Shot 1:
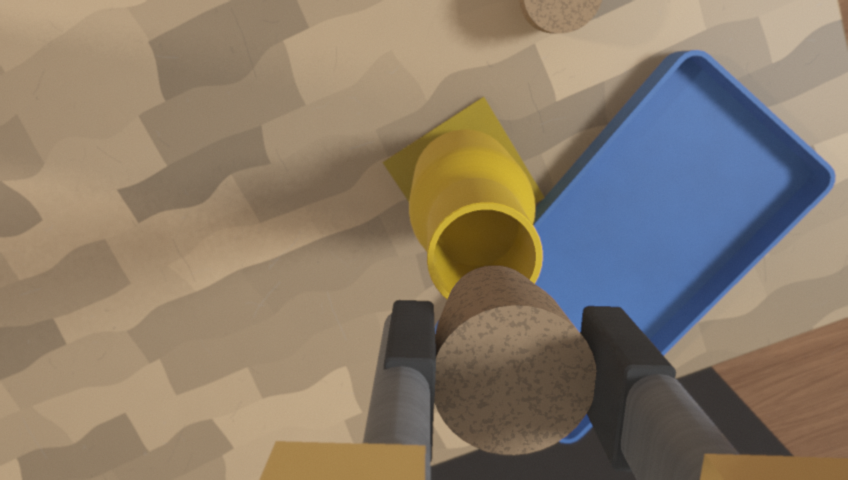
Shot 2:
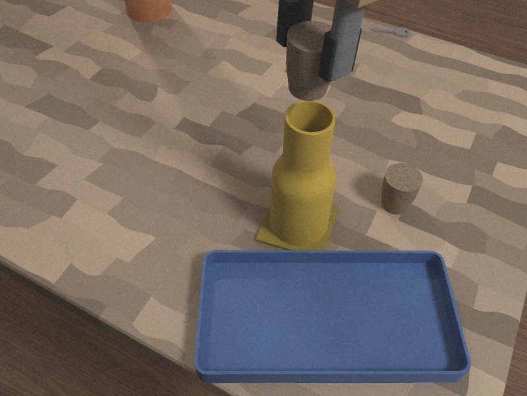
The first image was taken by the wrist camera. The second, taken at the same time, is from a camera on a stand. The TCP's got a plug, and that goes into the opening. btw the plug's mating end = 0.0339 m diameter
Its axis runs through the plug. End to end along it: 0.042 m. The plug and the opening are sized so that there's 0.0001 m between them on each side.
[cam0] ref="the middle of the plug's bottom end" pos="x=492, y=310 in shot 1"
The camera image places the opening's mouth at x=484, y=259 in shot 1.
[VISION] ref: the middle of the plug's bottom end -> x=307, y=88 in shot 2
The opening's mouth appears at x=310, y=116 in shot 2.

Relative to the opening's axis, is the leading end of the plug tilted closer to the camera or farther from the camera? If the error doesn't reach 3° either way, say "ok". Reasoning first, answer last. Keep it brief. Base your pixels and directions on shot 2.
Leading end at x=307, y=88
30 mm back along its center line: x=312, y=52
If it were straight, that would be at x=311, y=52
The difference has a component of 0.4 px farther from the camera
At about 0.9 px/mm, that's 0.4 / 0.9 = 0.4 mm
Its rear end leans asin(0.4 / 30) = 1° that way, so its leading end points closer to the camera
Answer: ok
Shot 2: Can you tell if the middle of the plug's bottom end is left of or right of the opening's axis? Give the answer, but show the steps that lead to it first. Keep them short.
Leading end at x=307, y=88, opening at x=310, y=116
Gap along the axis ≈ 29.5 mm
Pushed straight in, it lands at x=304, y=119
Its miss has a component of 5.2 px left
Scale that way ≈ 1.32 px/mm
Offset = 5.2 / 1.32 = 3.9 mm
Answer: Left
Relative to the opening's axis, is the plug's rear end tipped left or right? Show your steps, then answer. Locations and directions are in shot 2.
Leading end at x=307, y=88
30 mm back along its center line: x=312, y=52
If it were straight, that would be at x=311, y=52
The difference has a component of 1.4 px right
At about 1.51 px/mm, that's 1.4 / 1.51 = 0.9 mm
Its rear end leans asin(0.9 / 30) = 2° that way, so its leading end points left
Answer: Right
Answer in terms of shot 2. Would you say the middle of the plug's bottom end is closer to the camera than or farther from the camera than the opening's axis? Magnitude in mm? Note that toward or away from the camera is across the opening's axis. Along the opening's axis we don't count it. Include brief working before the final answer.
Shot 2: leading end at x=307, y=88, opening at x=310, y=116
Shot 1: leading end at x=492, y=310, opening at x=484, y=259
Let g be the gap along the axis, d the offset away from shot 2's camera, and s the offset to the right in shot 2
s ≈ -3.9 mm
In shot 2 it looks 19.2 mm out along the axis: 0.74 g + 0.67 d = 19.2
In shot 1 it looks 14.9 mm out along the axis: 0.33 g - 0.82 d - 0.46 s = 14.9
Solving: g = 29.6 mm, d = -4.1 mm
Answer: 4.1 mm closer
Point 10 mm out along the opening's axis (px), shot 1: x=487, y=269
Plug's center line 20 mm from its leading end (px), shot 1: x=501, y=340
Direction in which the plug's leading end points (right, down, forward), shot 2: [-0.05, 0.63, 0.77]
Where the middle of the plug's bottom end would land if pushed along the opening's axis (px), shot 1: x=484, y=274
